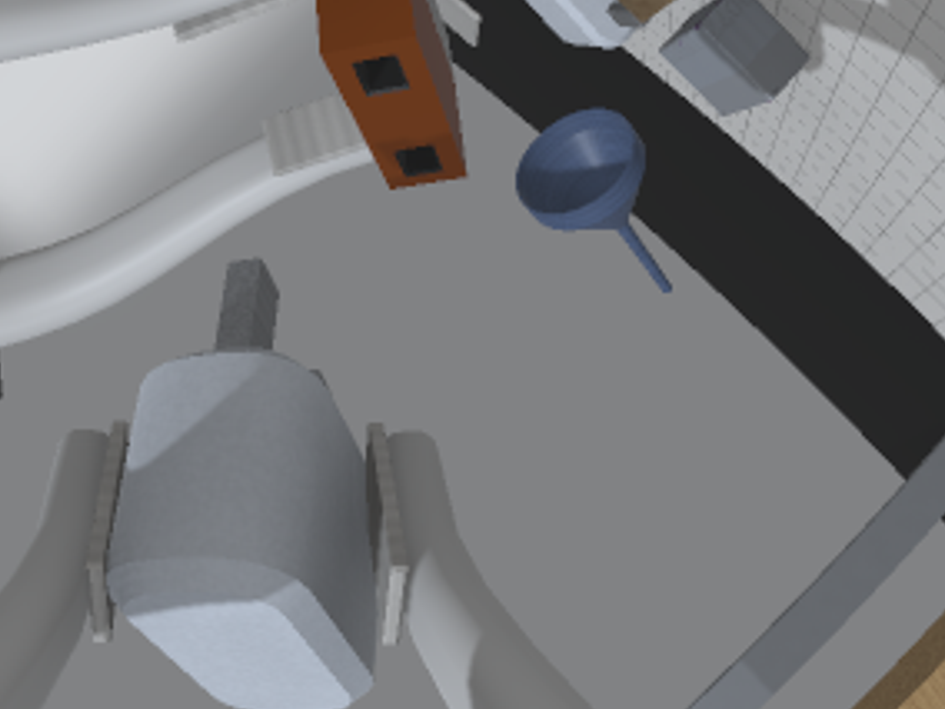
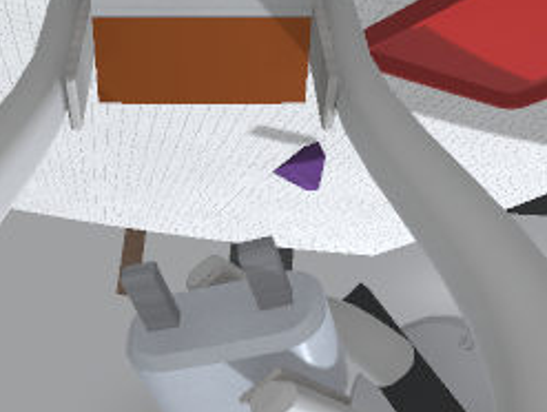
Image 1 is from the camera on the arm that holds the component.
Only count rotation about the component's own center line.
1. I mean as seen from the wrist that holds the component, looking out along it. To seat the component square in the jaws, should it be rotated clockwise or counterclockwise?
Clockwise
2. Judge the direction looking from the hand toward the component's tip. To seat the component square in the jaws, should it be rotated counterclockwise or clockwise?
Clockwise
